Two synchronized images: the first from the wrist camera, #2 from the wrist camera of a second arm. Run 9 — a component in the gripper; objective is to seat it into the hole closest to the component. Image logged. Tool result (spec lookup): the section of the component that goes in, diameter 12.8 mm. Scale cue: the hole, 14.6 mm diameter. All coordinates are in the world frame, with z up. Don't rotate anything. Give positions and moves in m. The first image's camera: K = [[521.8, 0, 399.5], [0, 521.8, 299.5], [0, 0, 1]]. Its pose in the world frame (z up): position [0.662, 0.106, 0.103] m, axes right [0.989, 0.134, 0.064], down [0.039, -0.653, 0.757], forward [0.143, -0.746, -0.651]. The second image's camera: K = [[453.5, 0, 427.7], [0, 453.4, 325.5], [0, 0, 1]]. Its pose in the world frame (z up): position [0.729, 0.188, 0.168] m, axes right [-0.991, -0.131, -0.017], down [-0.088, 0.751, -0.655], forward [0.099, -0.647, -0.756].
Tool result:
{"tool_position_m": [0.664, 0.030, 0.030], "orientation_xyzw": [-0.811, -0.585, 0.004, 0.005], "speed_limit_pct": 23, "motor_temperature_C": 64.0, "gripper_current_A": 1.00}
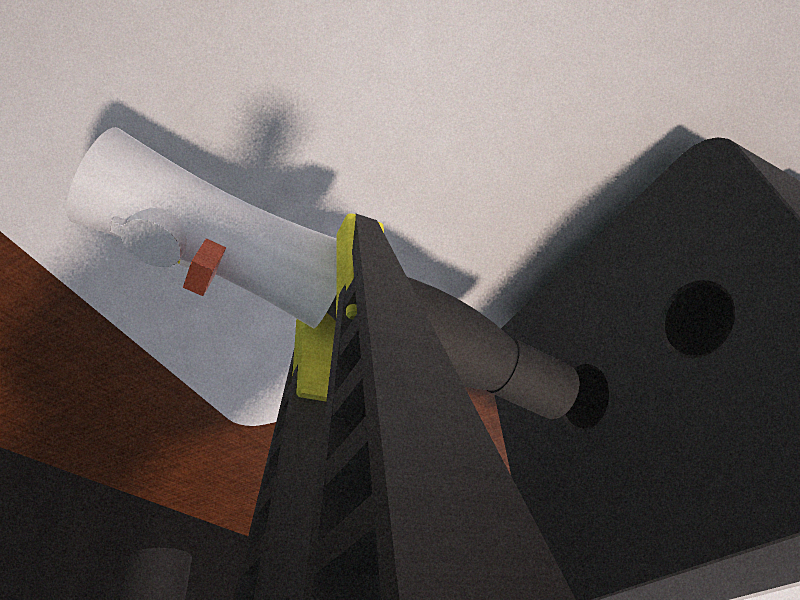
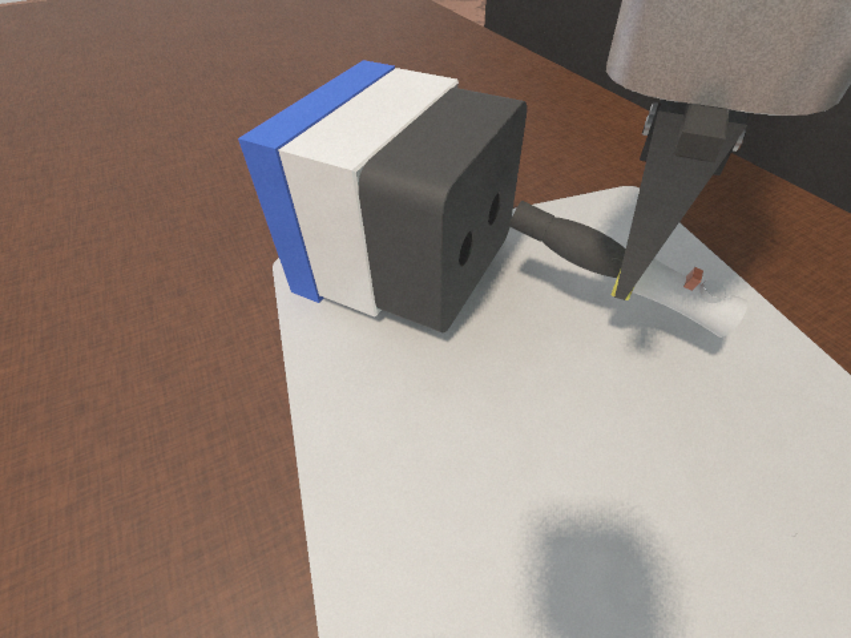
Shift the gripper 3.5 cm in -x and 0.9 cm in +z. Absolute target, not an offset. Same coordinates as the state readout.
[0.629, 0.030, 0.039]
